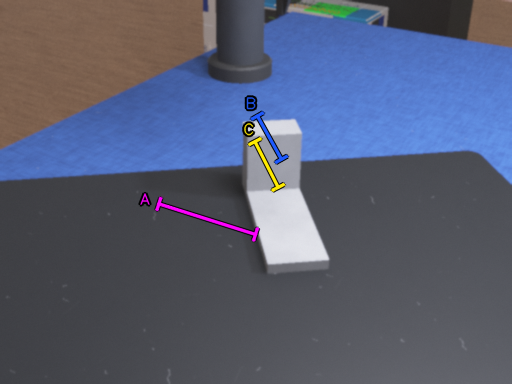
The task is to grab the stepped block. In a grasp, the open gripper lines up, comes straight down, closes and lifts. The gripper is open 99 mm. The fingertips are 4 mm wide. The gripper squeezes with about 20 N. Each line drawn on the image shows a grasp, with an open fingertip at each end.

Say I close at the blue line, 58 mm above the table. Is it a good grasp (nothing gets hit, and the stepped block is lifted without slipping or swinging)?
Yes
